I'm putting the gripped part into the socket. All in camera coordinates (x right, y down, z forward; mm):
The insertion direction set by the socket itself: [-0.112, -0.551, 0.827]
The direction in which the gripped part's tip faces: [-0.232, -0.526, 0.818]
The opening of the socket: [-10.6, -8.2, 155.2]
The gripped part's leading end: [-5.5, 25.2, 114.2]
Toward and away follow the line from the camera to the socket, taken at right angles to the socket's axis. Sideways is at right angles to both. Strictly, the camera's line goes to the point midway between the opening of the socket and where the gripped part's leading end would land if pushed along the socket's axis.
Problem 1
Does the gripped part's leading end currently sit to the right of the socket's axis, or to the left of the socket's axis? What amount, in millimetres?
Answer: 1.0 mm left
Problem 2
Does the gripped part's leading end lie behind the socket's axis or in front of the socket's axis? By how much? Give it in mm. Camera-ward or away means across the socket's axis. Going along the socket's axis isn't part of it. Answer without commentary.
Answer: 5.0 mm behind
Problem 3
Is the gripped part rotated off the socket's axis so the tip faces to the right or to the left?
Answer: Left
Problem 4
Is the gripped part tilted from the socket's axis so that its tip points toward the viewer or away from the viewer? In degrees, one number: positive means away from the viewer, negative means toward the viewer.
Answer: 1
